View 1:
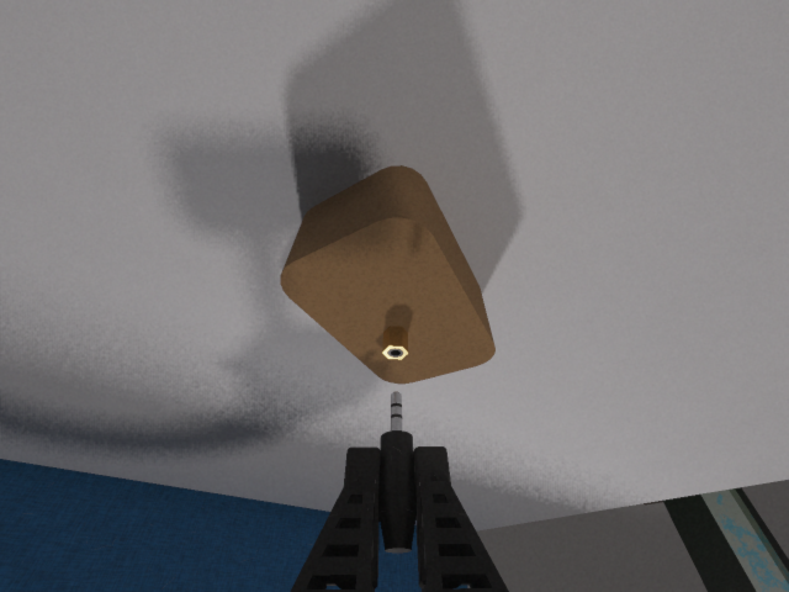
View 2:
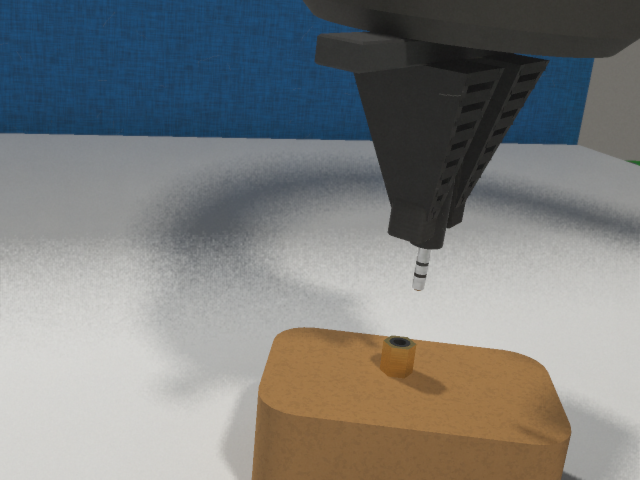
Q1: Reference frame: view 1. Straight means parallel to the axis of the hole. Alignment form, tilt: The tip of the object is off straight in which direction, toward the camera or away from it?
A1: The tip is off straight by 3° away from the camera.

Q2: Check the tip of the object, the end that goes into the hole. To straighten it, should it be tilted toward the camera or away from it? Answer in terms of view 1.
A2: Toward the camera

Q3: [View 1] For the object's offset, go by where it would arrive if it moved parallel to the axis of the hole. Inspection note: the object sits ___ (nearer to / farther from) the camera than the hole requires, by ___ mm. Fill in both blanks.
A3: Nearer to, 3.4 mm
